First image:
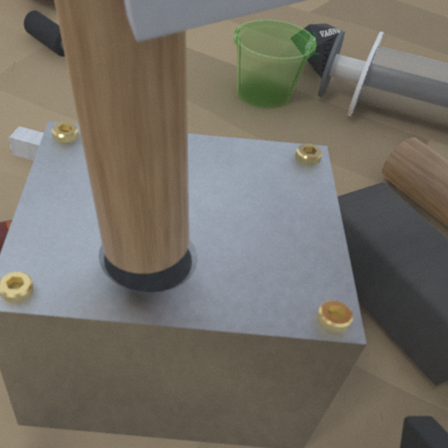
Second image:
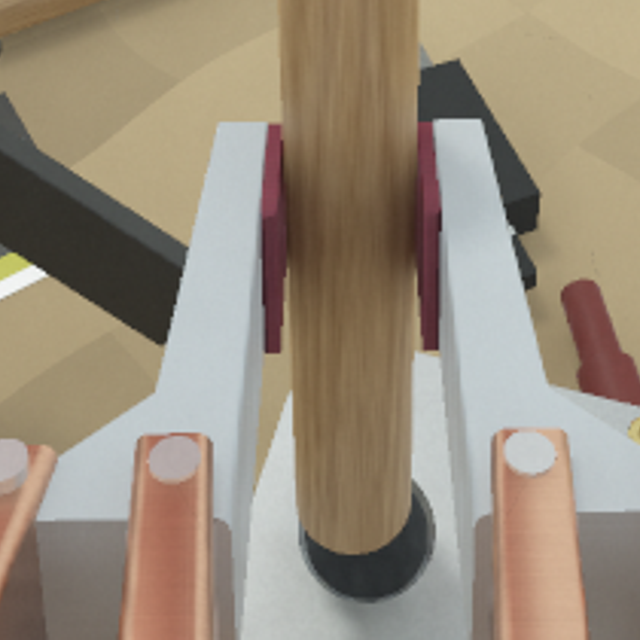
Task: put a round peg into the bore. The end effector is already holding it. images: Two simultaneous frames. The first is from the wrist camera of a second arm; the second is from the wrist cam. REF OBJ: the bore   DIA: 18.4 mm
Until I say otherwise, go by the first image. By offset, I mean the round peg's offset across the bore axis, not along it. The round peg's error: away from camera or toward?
Toward the camera.
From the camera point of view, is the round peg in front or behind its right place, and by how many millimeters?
In front, 2.2 mm
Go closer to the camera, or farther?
Farther.
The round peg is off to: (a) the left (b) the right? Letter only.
a
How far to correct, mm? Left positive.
-0.7 mm
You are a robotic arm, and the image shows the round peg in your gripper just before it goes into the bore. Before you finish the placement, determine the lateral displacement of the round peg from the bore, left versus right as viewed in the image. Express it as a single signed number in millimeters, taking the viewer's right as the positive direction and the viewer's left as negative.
-0.7 mm
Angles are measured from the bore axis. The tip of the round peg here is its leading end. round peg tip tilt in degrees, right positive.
6
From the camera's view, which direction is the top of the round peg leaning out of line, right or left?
Left
